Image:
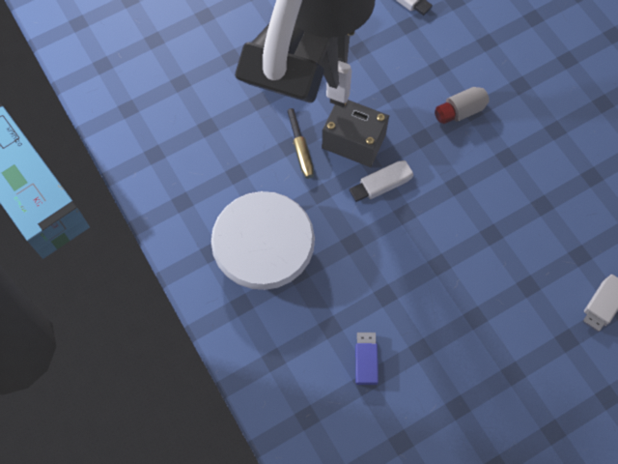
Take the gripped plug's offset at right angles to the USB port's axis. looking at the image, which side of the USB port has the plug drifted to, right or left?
left
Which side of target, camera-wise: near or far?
Far.
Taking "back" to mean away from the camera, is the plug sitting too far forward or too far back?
too far back
